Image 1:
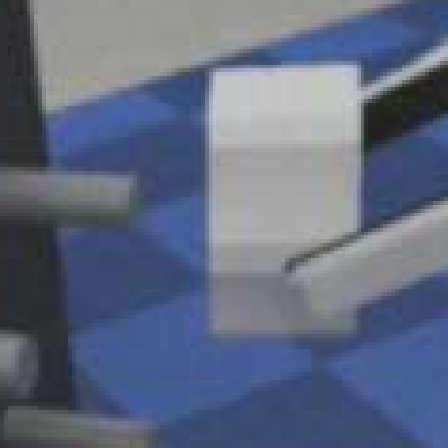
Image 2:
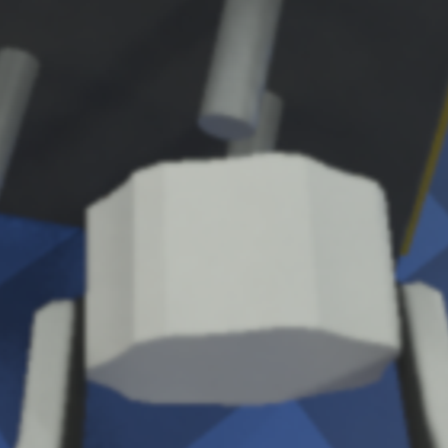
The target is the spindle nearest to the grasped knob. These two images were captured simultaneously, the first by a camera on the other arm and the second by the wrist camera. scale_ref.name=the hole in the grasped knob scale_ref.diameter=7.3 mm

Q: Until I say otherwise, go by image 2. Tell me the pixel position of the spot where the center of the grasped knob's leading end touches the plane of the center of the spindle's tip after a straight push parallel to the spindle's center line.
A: [252, 136]
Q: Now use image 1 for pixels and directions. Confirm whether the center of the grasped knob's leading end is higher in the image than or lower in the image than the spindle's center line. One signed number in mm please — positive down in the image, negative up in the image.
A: -0.3
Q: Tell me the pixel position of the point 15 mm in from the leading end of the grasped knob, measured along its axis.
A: [329, 204]
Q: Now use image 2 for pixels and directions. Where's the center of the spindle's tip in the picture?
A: [226, 127]
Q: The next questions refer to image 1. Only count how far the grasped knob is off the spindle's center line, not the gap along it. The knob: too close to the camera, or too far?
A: Too far
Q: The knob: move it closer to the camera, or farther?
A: Closer
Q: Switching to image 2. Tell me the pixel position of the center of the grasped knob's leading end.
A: [237, 210]
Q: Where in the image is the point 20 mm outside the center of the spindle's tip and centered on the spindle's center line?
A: [192, 289]
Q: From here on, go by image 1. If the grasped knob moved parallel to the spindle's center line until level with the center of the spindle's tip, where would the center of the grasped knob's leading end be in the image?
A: [143, 202]
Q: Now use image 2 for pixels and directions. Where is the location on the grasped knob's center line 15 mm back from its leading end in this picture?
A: [243, 341]
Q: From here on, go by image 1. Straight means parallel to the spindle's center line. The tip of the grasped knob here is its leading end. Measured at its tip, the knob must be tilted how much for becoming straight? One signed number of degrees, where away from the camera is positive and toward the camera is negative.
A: +12°
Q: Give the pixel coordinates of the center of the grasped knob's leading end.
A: [213, 207]
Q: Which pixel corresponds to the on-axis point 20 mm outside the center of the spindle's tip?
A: [285, 215]
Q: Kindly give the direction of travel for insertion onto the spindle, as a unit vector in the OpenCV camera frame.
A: [-0.93, -0.15, 0.33]
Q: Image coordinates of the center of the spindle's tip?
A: [135, 204]
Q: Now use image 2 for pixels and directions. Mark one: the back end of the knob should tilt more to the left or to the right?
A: left
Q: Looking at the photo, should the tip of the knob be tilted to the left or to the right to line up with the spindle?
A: To the right.
